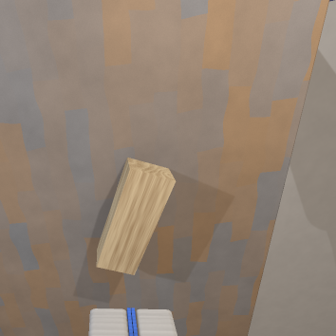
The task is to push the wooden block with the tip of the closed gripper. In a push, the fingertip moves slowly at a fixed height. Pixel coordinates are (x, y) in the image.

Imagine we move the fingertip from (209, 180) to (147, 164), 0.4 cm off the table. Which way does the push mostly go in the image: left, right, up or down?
left

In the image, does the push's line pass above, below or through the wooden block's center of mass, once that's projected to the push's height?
Above it

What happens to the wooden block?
It slides, and turns counterclockwise by about 25° (seen from above).
